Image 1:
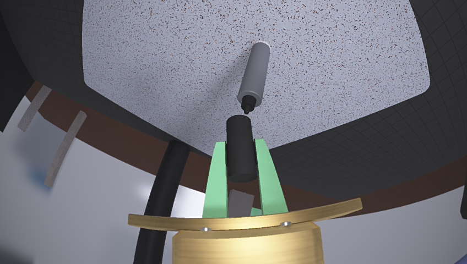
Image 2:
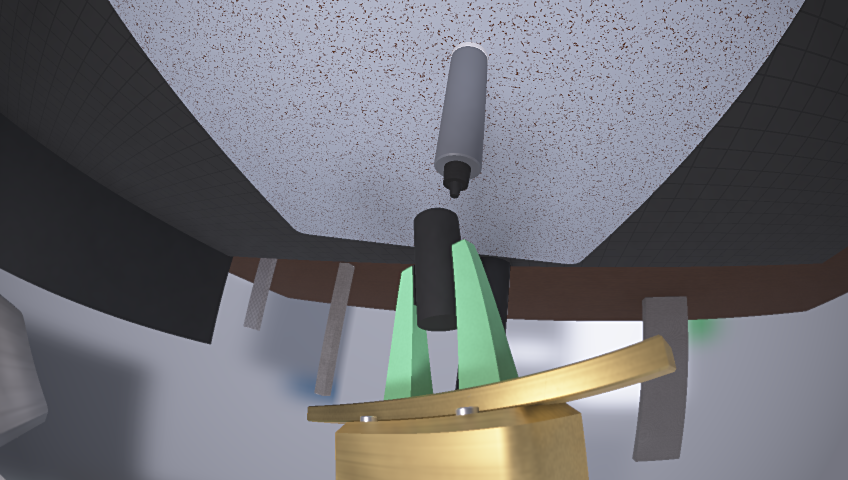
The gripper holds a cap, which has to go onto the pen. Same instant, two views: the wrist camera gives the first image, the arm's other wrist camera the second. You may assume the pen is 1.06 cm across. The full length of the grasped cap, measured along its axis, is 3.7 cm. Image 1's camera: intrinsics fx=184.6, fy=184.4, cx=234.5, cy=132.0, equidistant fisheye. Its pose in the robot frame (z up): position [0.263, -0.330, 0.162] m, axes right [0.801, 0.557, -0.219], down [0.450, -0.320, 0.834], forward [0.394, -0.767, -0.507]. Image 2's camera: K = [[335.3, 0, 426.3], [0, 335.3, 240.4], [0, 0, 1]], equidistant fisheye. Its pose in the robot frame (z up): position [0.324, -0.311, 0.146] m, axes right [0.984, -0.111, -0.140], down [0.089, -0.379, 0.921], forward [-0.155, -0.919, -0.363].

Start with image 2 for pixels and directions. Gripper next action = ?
Swing the cap's tail end 10.6° left and 11.3° to the far side, pivoting on its leading end. Move the cap 0.0053 m right and 0.0014 m to the far side. Then push it straight on.
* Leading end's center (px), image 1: (238, 122)
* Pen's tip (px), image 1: (246, 113)
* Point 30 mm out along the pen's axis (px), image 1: (236, 151)
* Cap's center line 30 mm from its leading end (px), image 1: (241, 166)
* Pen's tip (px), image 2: (454, 196)
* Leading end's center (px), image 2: (436, 221)
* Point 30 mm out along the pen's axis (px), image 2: (444, 274)
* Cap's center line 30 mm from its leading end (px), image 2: (442, 301)
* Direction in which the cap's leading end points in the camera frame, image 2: [-0.05, -0.84, 0.54]
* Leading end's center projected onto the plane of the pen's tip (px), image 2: (440, 192)
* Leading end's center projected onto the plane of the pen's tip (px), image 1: (242, 108)
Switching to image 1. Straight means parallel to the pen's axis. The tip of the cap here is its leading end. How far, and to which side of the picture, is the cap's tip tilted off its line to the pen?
15.2° to the left
